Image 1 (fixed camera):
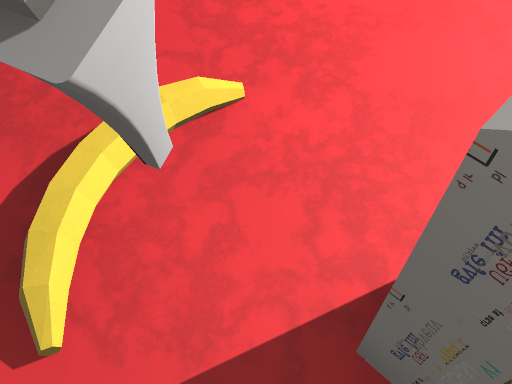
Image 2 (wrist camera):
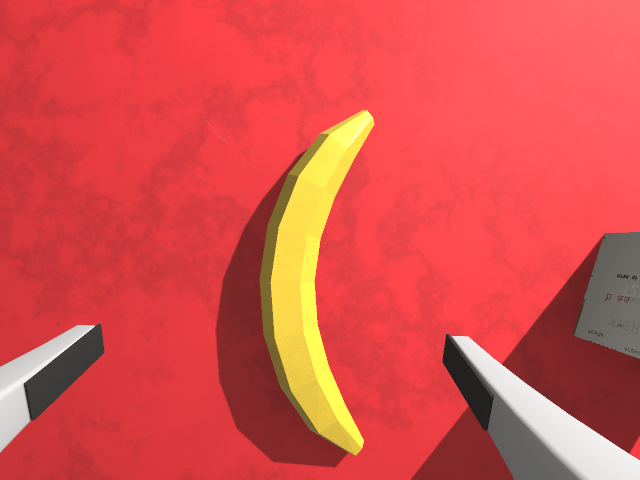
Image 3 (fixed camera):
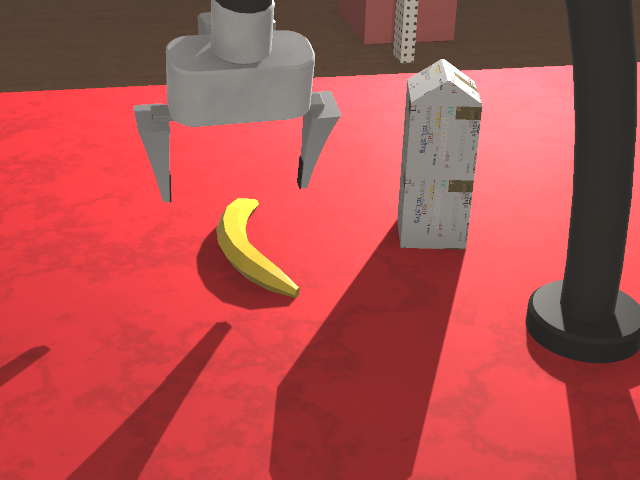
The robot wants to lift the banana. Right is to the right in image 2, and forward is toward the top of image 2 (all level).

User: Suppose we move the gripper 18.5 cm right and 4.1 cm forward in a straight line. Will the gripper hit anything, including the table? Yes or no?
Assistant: Yes
